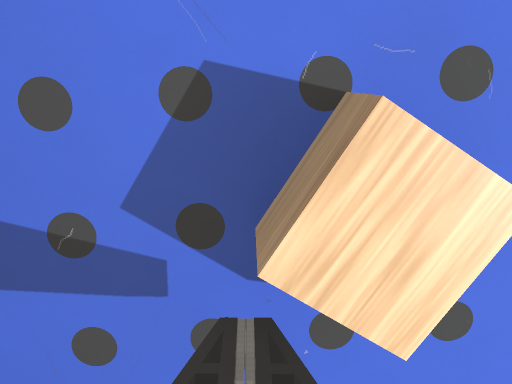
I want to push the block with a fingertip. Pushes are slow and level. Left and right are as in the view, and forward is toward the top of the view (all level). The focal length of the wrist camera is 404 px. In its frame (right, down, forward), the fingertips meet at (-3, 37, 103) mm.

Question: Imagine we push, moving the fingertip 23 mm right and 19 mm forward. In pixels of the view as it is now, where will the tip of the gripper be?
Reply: (339, 269)

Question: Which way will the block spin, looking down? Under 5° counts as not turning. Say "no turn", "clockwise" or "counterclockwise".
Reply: no turn

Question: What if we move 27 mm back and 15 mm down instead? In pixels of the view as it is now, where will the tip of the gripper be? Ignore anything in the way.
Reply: (246, 383)

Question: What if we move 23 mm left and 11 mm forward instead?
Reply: (151, 299)

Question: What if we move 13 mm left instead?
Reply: (194, 338)
